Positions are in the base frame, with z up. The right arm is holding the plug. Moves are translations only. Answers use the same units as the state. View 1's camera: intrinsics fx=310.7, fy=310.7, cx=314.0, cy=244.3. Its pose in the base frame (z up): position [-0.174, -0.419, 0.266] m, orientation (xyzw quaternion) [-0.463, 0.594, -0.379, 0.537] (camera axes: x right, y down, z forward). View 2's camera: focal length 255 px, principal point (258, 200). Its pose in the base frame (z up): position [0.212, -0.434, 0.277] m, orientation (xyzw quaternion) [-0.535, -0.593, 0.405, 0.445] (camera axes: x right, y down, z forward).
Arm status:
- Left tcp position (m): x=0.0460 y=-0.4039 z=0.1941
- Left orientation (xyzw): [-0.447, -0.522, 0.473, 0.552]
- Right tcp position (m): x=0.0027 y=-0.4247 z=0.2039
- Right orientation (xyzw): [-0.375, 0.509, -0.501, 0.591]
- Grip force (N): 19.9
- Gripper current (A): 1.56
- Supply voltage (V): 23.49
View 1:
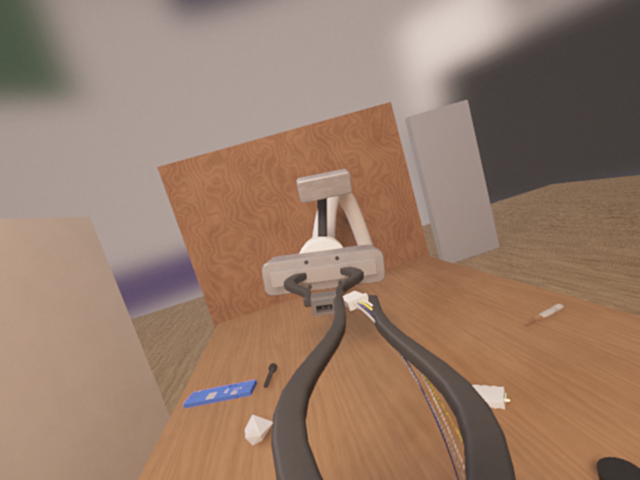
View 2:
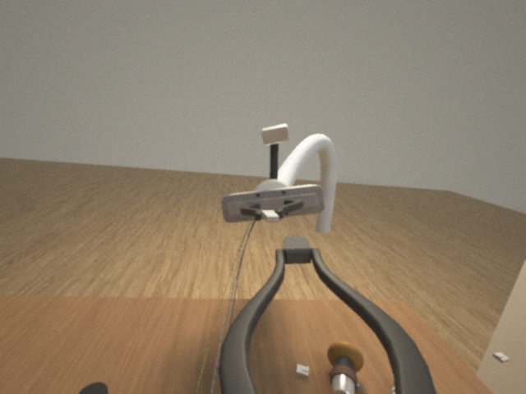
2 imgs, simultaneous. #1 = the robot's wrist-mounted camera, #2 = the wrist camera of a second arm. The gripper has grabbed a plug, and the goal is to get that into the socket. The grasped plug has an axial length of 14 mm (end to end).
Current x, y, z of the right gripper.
x=0.0027 y=-0.4247 z=0.2039

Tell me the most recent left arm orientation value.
[-0.447, -0.522, 0.473, 0.552]

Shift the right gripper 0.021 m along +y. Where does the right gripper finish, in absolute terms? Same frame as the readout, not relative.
x=0.0027 y=-0.4037 z=0.2039

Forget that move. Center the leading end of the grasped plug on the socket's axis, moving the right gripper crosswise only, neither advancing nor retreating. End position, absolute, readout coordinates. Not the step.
x=0.0022 y=-0.4073 z=0.1956
